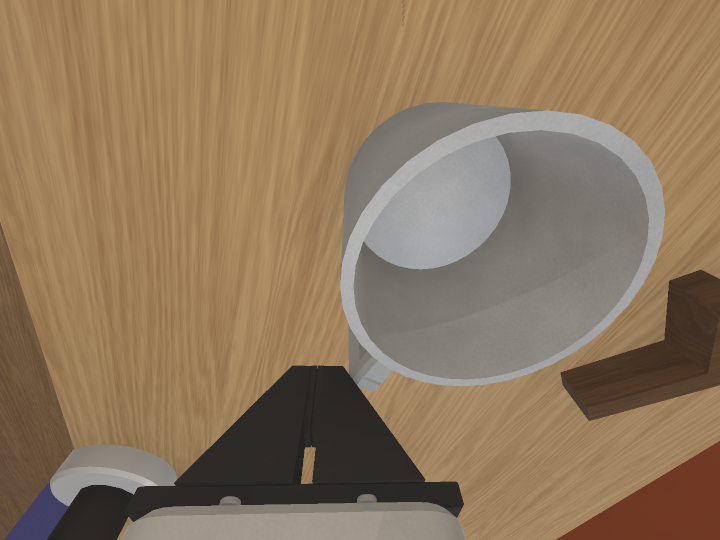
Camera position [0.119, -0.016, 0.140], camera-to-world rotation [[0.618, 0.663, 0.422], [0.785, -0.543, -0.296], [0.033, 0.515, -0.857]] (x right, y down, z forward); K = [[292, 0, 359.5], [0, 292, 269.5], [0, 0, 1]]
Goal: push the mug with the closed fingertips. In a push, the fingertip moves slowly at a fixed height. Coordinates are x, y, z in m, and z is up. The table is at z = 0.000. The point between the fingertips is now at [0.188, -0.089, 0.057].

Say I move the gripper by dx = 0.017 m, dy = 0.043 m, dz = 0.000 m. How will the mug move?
It slides, and turns counterclockwise by about 30° (seen from above).

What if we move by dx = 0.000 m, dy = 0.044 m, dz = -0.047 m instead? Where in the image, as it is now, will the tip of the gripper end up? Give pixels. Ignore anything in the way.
[389, 259]

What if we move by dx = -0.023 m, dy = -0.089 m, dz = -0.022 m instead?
[169, 389]

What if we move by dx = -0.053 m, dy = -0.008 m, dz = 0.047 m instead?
[96, 442]

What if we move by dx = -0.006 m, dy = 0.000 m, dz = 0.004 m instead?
[306, 371]

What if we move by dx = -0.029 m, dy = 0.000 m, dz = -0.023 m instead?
[279, 296]

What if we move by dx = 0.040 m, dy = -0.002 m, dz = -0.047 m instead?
[366, 345]

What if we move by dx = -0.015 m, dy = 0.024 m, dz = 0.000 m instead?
[338, 322]

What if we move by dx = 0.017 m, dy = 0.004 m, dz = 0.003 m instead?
[352, 395]
